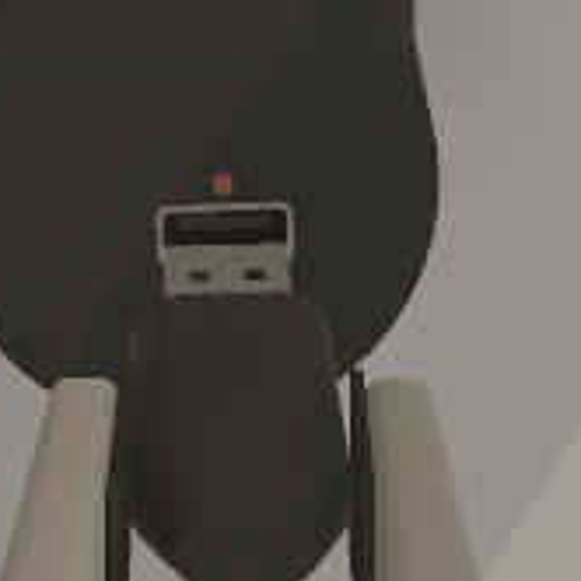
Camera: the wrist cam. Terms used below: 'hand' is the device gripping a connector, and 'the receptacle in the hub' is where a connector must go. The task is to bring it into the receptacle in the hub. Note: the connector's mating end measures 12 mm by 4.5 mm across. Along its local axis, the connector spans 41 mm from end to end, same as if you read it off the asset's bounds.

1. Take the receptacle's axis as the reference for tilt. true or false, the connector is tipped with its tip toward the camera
true

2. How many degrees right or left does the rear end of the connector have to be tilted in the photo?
3° left.
